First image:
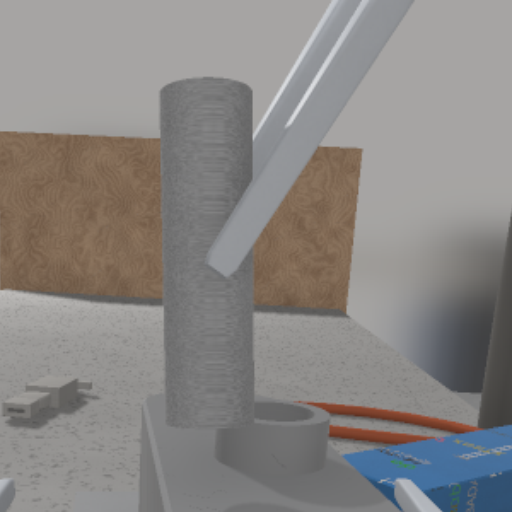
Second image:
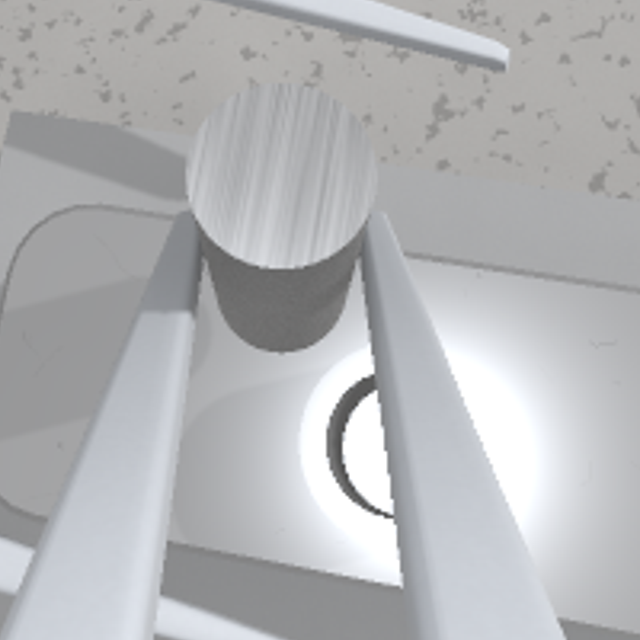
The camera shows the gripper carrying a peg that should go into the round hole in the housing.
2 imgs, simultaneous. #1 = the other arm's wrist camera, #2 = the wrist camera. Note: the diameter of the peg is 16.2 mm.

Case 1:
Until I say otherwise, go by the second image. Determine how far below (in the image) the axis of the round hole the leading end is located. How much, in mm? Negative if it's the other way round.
-19
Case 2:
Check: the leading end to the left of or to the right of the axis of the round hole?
Left
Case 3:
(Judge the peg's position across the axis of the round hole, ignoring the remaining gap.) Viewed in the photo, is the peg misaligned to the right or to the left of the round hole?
Left
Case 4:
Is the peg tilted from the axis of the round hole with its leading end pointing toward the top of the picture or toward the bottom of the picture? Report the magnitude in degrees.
Down, 2°
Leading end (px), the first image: (209,422)
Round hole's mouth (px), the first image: (273,411)
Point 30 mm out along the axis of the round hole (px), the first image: (284,265)
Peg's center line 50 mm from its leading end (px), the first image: (206,138)
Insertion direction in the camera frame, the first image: [-0.05, 0.97, 0.23]
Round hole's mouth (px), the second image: (398,443)
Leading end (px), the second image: (281,286)
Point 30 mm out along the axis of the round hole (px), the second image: (381,433)
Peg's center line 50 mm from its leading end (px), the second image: (281,194)
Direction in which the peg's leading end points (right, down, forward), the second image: [0.00, 0.31, 0.95]
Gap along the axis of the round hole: 2 mm
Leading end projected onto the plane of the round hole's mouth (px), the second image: (283,288)
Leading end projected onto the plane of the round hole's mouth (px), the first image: (209,431)
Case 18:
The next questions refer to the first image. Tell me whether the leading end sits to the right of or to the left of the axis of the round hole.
Left
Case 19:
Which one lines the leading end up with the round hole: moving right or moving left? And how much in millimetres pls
Right, 12 mm
